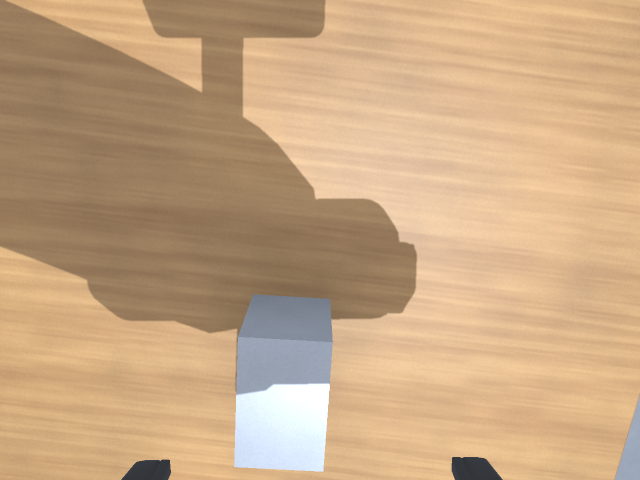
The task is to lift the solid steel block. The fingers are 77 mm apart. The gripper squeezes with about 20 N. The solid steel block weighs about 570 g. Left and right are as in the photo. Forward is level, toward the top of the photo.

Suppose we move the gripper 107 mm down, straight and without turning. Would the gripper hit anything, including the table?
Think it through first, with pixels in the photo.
Path of the gripper's tip: [311, 464] to [314, 318]
Height above the table: 85 mm to -22 mm
After 86 mm, a finger hits the table at [407, 331].
Answer: Yes
